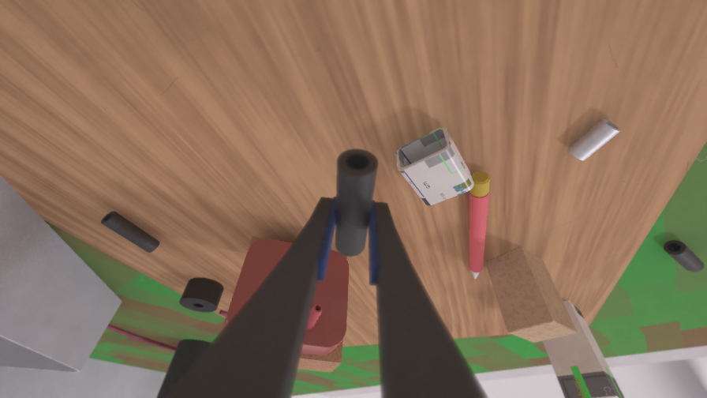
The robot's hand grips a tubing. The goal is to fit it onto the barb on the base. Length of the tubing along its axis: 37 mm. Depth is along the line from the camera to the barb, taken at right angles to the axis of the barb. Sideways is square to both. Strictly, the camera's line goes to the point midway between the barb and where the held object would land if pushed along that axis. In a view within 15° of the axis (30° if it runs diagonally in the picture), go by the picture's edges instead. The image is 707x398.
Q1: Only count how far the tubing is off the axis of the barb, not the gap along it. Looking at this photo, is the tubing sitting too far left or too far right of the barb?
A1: It's sitting too far left.
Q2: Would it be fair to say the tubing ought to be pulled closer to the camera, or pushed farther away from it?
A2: pushed
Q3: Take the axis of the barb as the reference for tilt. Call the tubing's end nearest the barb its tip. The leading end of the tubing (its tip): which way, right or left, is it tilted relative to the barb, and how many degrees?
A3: Right, 13°
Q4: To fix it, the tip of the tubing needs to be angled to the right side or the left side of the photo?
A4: It needs to be angled to the left side.
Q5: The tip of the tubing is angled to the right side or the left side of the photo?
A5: It is angled to the right side.
